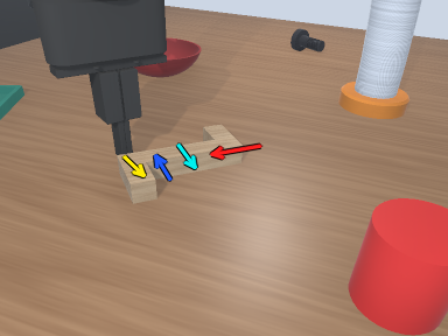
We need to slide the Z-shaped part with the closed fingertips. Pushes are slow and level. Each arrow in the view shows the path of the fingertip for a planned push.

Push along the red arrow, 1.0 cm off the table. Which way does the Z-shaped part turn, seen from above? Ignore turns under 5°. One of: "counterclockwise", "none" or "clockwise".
none
